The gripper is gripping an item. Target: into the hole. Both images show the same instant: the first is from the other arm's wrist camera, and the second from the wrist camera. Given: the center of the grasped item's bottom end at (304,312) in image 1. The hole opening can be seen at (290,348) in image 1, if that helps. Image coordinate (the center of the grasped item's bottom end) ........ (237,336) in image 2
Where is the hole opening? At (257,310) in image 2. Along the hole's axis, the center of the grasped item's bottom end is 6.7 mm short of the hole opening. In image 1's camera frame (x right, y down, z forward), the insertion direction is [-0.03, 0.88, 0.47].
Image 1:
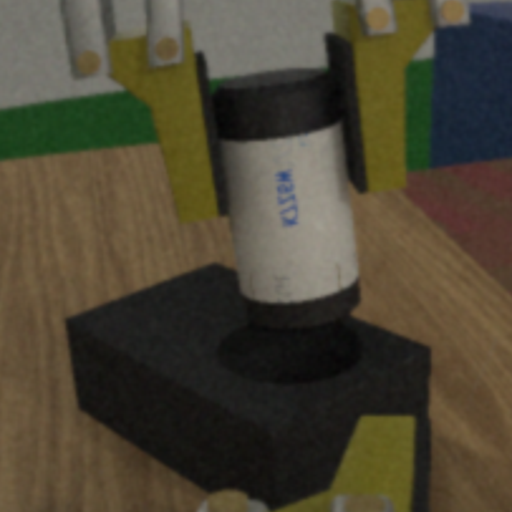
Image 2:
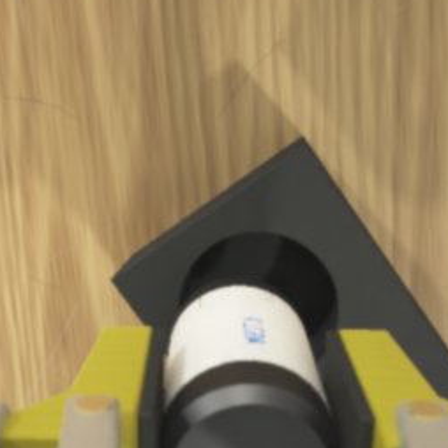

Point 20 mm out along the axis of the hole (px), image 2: (253,339)
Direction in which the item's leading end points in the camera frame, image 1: [0.09, 0.90, 0.43]
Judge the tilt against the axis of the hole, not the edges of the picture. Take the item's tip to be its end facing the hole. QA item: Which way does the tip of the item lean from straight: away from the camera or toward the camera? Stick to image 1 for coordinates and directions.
The tip leans 3° toward the camera.
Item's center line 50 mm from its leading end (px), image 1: (274,92)
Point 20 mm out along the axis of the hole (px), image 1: (287,265)
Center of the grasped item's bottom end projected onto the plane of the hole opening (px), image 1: (304,339)
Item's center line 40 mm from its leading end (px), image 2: (246,431)
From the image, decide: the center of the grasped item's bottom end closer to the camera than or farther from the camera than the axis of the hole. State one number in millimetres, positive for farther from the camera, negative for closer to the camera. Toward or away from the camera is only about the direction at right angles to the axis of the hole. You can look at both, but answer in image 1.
+4
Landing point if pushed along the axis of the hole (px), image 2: (239,327)
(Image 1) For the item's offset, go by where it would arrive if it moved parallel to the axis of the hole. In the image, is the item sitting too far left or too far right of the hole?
Right
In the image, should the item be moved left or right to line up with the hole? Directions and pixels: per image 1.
Left
